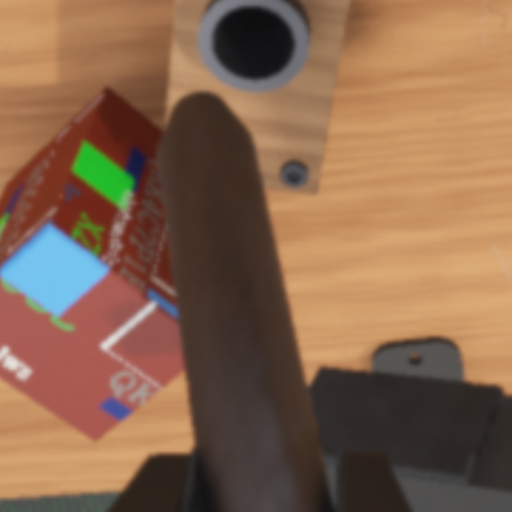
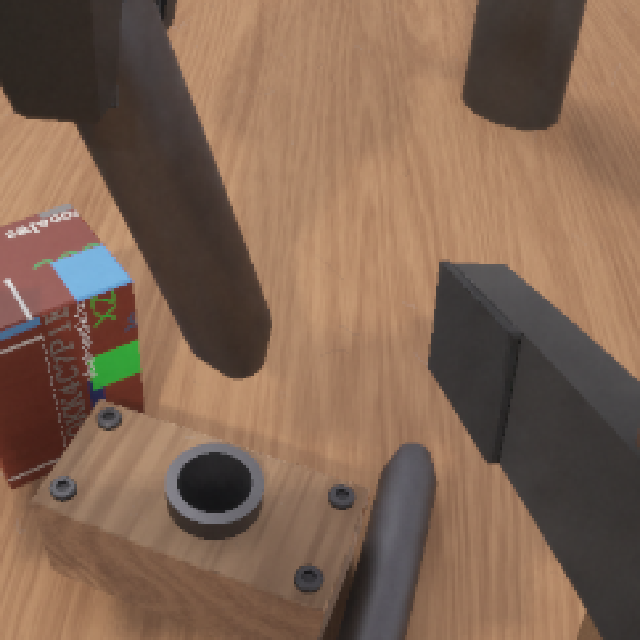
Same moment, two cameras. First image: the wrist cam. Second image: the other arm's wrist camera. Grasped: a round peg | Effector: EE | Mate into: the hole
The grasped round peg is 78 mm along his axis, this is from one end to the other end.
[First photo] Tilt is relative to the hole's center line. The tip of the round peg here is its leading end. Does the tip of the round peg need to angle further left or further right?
Further right

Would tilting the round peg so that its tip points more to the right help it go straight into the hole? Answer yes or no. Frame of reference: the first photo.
yes

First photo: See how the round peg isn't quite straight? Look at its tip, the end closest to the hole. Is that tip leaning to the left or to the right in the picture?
Left

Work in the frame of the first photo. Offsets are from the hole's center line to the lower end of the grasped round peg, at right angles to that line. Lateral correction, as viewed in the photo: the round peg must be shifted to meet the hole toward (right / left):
Right

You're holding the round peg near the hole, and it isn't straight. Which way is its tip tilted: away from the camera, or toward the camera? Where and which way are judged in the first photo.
toward

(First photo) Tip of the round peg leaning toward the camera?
Yes

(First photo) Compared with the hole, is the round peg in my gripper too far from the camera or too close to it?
It's too close to the camera.

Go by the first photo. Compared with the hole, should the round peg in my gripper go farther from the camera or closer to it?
It should go farther from the camera.
